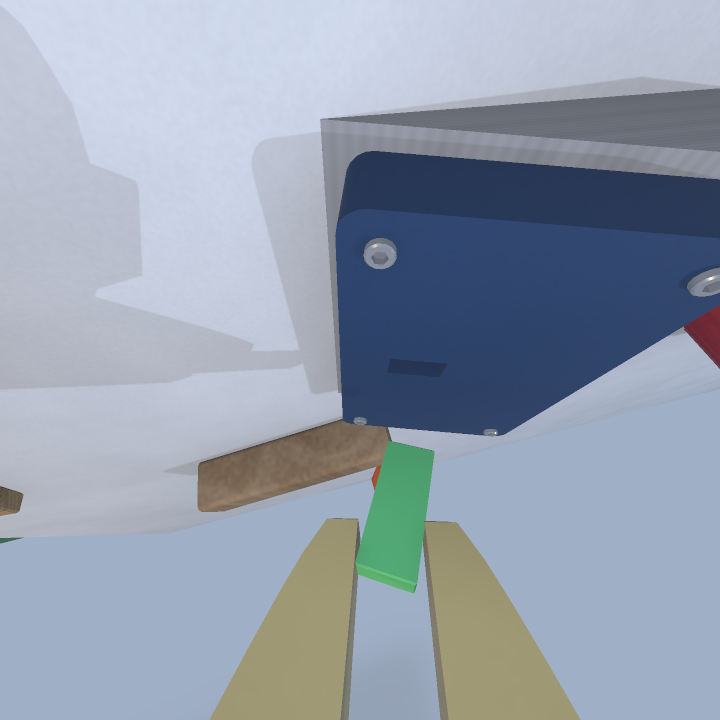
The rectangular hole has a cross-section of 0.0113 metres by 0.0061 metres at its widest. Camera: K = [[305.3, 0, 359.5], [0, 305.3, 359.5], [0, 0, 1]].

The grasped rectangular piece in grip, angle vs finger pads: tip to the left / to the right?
Right
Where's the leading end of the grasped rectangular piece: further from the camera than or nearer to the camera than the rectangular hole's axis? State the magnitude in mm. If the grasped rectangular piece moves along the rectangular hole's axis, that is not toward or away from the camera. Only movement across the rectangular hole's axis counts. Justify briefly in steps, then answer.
Tip at [410, 451], rectangular hole at [415, 368]
Gap along the axis ≈ 12.9 mm
Pushed straight in, it lands at [410, 400]
Its miss has a component of 31.4 px further from the camera
Scale that way ≈ 1.83 px/mm
Offset = 31.4 / 1.83 = 17.2 mm
Final answer: Further, 17.2 mm
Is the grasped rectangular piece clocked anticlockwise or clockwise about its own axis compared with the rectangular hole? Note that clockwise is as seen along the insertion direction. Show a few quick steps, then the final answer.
Across its tip, its midline runs from [388, 446] to [433, 456]
Matched to the rectangular hole, that would run from [388, 444] to [432, 458]
So it's rolled about 8° anticlockwise
Final answer: Anticlockwise
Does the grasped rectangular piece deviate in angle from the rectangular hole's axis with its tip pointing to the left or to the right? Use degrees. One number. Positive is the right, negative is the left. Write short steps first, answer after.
Tip at [410, 451]
20 mm back along its center line: [392, 541]
If it were straight, that would be at [410, 552]
The difference has a component of 17.2 px to the left
At about 5.22 px/mm, that's 17.2 / 5.22 = 3.3 mm
Its back end leans asin(3.3 / 20) = 9° that way, so its tip points to the right
Final answer: 9
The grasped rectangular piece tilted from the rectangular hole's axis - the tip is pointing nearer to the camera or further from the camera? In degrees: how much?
Further, 21°
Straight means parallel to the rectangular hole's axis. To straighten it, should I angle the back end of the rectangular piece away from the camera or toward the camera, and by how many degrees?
Away from the camera, 21 degrees
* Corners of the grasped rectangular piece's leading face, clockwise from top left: [388, 439], [434, 450], [432, 463], [388, 452]
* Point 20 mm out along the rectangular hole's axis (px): [417, 470]
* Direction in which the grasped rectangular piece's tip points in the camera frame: [0.29, -0.62, 0.73]
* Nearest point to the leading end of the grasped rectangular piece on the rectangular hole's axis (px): [416, 429]
